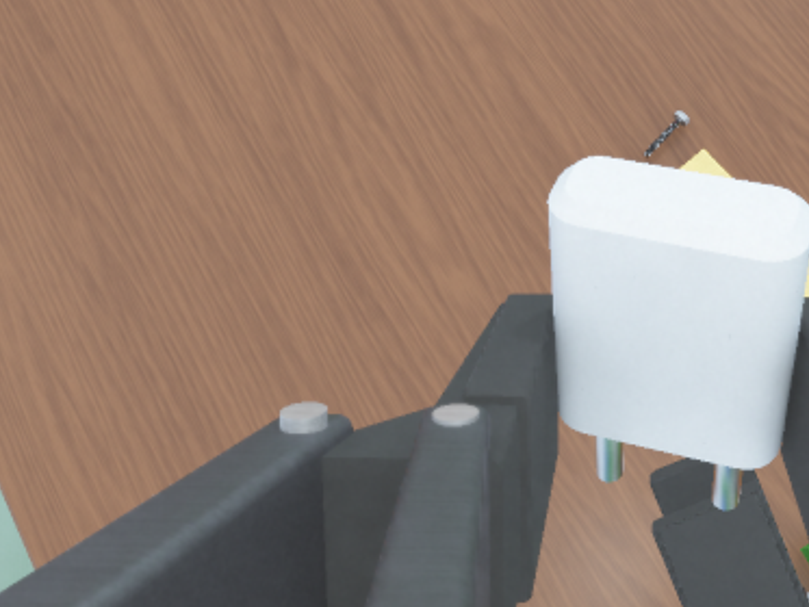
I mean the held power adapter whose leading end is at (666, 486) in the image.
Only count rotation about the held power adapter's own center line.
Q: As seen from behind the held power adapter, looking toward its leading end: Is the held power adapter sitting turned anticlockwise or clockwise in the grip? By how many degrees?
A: Clockwise, 14.9°
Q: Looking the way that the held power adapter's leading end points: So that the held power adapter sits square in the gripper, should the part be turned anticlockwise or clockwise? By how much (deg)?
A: Anticlockwise, 14.9°
